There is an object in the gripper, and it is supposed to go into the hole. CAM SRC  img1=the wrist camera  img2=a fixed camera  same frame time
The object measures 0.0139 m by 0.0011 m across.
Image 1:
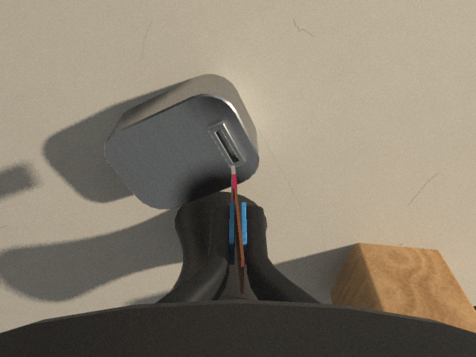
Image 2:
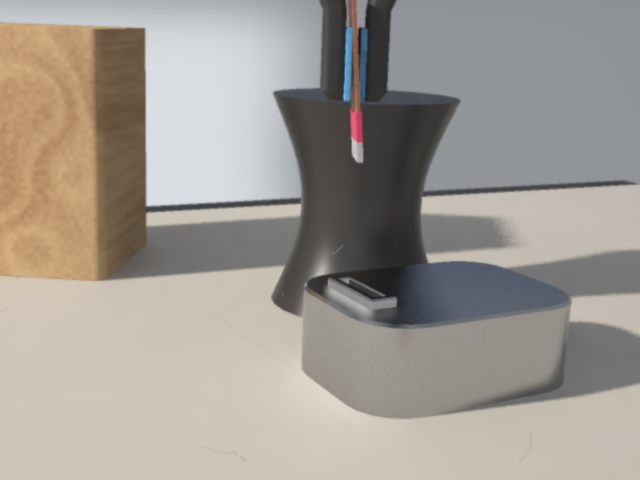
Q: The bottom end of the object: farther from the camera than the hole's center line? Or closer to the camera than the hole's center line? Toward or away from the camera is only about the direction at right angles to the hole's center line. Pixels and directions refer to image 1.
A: closer

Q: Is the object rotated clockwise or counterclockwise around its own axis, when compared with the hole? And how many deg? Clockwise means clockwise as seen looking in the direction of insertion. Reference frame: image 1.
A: clockwise, 25.4°

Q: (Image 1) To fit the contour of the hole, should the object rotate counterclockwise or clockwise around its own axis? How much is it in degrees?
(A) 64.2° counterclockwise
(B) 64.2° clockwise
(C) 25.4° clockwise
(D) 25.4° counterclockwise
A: D

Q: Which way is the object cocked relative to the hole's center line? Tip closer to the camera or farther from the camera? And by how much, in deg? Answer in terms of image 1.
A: closer, 2.0°

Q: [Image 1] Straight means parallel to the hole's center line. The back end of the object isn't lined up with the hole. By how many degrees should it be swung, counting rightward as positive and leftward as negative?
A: -4.7°

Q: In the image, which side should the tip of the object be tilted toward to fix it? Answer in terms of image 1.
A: Right
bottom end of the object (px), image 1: [233, 184]
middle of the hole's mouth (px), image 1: [227, 147]
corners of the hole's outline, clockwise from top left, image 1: [215, 132], [221, 130], [238, 161], [233, 163]
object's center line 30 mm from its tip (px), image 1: [241, 267]
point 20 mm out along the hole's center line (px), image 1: [225, 179]
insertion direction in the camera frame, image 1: [0.00, -0.60, 0.80]
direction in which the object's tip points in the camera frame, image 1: [-0.08, -0.63, 0.77]
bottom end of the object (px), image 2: [357, 158]
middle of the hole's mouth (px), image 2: [361, 286]
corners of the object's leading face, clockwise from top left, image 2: [352, 155], [357, 155], [363, 162], [357, 162]
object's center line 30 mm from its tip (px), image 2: [352, 11]
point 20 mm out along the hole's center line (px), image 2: [365, 198]
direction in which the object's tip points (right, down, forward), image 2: [0.04, 0.98, 0.19]
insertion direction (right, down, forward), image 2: [-0.04, 0.97, 0.23]
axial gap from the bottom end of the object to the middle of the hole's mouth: 29 mm
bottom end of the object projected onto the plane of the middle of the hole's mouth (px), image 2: [351, 293]
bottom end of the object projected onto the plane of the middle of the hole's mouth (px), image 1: [234, 135]
